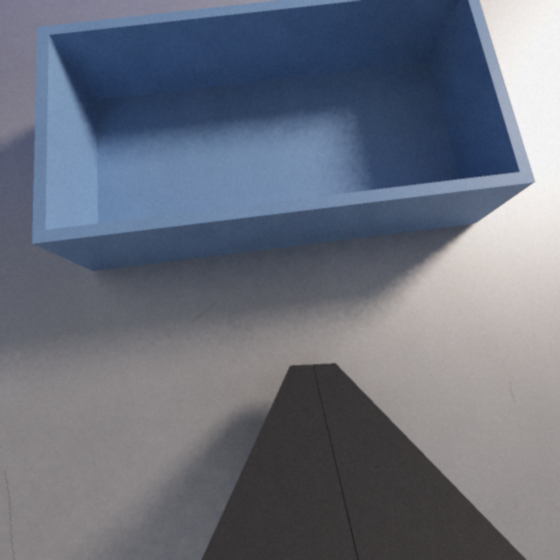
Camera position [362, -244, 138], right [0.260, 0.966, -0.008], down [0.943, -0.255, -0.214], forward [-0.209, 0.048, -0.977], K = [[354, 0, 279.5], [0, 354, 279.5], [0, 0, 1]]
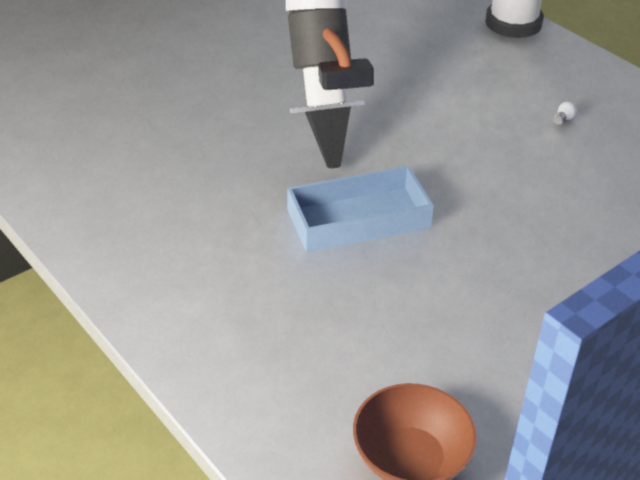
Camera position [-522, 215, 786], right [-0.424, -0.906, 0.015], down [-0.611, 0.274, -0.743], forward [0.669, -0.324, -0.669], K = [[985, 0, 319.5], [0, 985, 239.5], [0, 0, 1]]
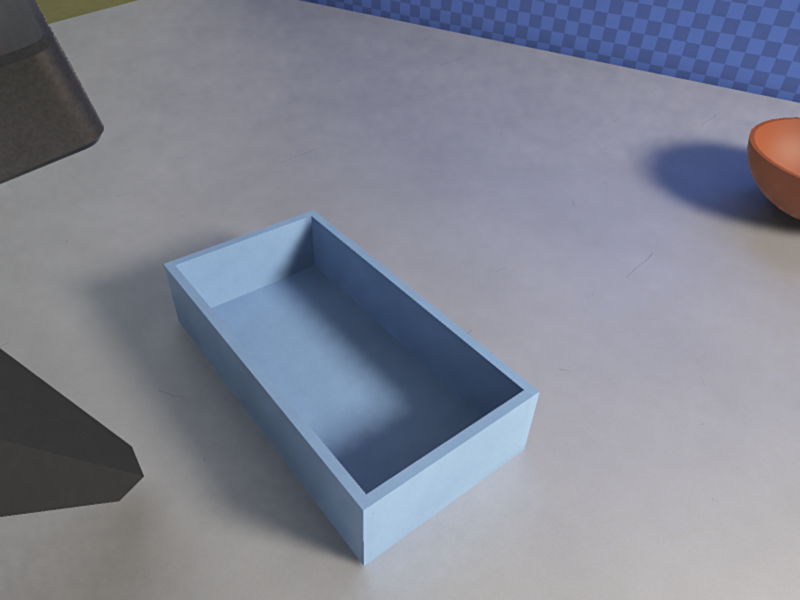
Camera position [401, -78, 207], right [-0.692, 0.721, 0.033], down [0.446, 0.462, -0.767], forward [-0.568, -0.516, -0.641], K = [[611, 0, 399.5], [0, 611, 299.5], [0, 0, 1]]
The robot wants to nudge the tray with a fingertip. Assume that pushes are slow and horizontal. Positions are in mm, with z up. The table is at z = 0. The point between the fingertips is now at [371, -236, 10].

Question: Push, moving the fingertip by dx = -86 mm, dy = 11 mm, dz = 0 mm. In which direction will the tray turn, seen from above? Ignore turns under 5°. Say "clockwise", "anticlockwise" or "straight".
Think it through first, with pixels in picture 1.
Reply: The push goes from [312, 377] to [279, 154].
In picture 1, it goes mostly up.
The center of mass is at [273, 140].
The push's line passes through the center of mass.
Pushing up, through the center of mass, slides it with almost no turn.
Answer: straight

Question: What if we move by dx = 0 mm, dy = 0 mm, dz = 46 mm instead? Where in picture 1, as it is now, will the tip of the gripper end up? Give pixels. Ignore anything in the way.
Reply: [330, 389]

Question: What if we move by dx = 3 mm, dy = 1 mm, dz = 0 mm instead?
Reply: [317, 384]
